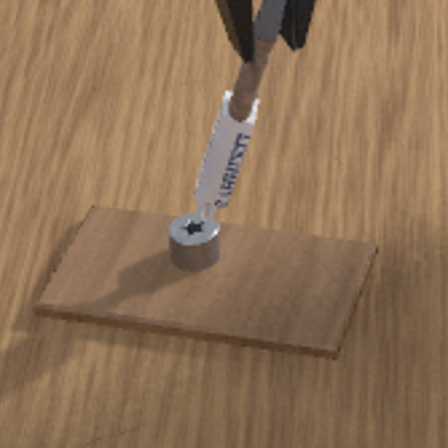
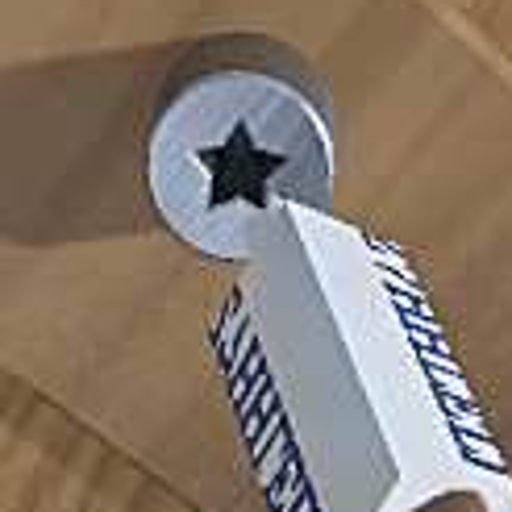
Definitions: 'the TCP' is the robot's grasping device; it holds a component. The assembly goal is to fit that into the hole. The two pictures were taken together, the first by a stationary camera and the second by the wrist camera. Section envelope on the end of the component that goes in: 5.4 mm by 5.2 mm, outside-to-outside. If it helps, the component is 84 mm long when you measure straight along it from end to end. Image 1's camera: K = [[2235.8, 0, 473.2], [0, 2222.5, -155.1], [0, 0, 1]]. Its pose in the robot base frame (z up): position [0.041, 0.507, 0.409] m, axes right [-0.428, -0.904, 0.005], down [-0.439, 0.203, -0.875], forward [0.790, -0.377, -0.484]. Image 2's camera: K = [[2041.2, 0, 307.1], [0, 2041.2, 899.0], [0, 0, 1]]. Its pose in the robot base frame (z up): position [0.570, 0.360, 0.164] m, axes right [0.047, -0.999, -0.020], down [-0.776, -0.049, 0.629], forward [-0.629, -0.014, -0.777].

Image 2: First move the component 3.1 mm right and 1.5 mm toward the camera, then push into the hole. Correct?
Not yet. That move goes the wrong way. Tilt the component's tail end 15° left and 8° toward the camera, pivoting on its leading end. Roll it 11° clockwise, as seen from its tail end. Move the component 3.1 mm left and 1.5 mm toward the camera. Then guide it straight in.
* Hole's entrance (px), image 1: (193, 227)
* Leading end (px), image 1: (204, 214)
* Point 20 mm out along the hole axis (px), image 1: (189, 169)
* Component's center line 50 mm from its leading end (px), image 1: (250, 76)
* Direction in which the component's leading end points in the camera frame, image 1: [-0.30, 0.82, 0.49]
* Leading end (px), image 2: (275, 222)
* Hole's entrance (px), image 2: (238, 171)
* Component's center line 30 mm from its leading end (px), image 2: (379, 476)
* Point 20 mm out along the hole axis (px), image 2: (224, 279)
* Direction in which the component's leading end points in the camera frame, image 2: [-0.22, -0.74, 0.64]
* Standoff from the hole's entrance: 4.8 mm
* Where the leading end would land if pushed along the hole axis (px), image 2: (278, 198)
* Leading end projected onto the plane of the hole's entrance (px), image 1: (205, 228)
